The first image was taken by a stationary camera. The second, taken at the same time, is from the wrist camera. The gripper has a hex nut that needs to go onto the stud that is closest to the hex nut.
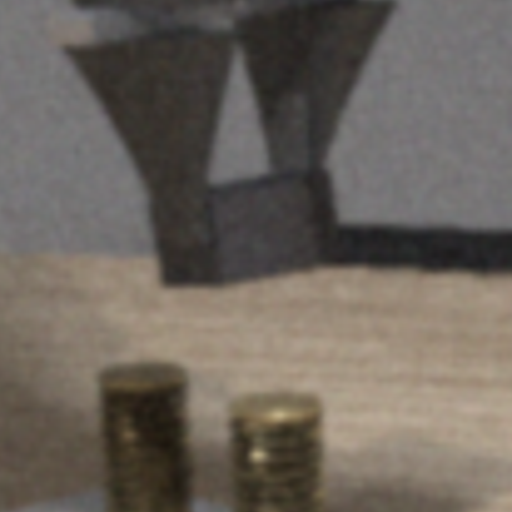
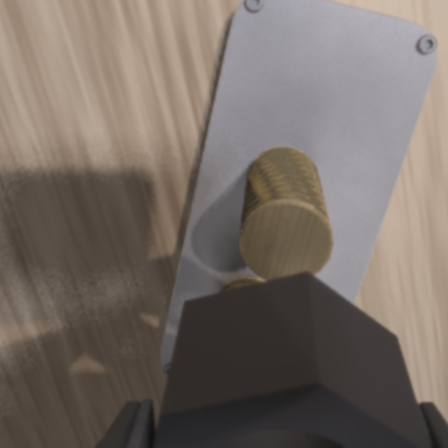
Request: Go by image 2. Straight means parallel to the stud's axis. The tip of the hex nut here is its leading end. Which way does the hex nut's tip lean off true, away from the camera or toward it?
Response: Toward
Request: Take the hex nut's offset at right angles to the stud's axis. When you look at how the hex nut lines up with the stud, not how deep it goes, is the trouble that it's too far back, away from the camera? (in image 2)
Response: Yes
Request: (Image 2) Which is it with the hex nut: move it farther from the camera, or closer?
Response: Move it closer to the camera, 6.3 mm.
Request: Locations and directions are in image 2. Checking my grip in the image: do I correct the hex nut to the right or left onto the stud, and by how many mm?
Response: Right, 2.4 mm
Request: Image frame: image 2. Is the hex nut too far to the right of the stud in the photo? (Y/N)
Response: N
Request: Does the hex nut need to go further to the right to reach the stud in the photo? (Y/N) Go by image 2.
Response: Y
